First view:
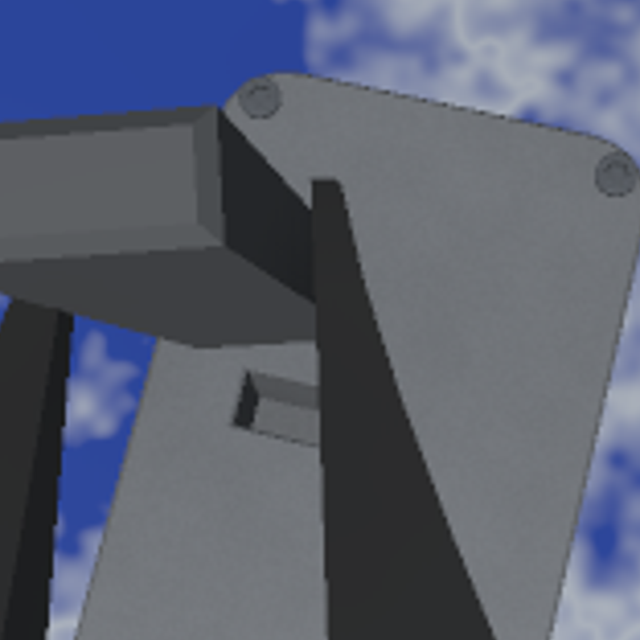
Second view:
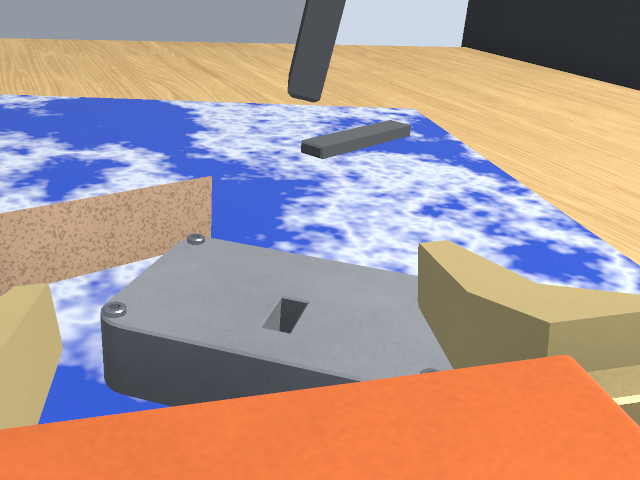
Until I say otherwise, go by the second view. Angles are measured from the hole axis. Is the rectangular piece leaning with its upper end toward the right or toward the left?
Its upper end is leaning toward the right.

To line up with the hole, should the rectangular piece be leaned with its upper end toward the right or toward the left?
Its upper end should be leaned toward the left.

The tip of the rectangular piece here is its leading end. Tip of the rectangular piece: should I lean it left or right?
Right.

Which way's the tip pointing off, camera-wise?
Away from the camera.

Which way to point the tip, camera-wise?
Toward the camera.

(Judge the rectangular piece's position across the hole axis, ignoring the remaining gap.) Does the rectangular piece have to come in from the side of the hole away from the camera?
Yes

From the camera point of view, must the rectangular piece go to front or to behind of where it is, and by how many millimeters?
To front, 1.6 mm

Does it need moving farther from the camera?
No.
